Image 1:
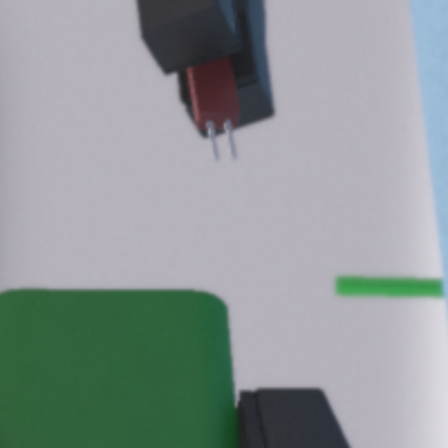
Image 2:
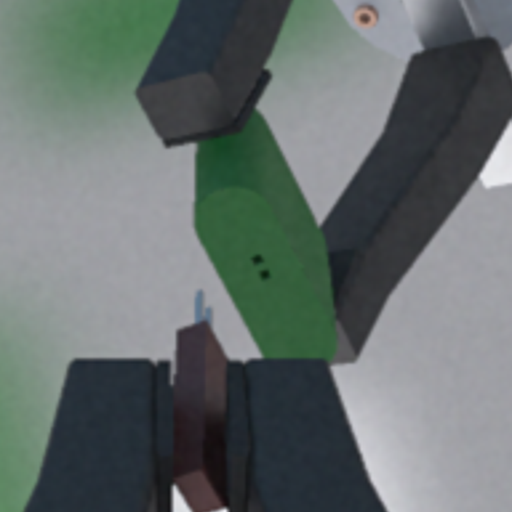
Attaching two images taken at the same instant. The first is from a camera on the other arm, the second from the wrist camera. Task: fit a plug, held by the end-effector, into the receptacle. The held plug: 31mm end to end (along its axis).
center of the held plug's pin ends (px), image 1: (225, 159)
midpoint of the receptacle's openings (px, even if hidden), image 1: (127, 311)
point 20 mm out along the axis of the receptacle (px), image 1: (124, 193)
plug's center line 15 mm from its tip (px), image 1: (212, 87)
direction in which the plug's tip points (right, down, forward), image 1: [0.04, 0.75, -0.66]
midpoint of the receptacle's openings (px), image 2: (261, 267)
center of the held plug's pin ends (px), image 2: (204, 301)
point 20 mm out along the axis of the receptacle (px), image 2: (265, 355)
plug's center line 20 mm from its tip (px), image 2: (200, 420)
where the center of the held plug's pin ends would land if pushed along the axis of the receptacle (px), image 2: (206, 183)
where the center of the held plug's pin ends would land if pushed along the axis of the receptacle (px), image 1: (239, 317)
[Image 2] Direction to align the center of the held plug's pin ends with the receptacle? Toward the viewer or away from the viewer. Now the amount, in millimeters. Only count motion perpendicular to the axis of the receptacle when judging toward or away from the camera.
12.8 mm away
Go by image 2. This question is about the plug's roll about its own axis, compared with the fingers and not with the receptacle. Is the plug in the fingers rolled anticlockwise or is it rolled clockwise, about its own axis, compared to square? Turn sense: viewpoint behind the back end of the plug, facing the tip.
anticlockwise
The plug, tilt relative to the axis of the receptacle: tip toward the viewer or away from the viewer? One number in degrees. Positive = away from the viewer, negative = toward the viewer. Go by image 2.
-4
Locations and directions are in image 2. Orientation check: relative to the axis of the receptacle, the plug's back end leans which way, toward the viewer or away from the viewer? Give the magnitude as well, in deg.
4 deg away
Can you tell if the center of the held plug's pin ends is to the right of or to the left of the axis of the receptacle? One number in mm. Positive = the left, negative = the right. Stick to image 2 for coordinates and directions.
+6.9
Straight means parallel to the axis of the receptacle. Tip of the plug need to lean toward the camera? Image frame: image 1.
No
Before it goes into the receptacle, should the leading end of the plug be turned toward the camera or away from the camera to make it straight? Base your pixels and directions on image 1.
away
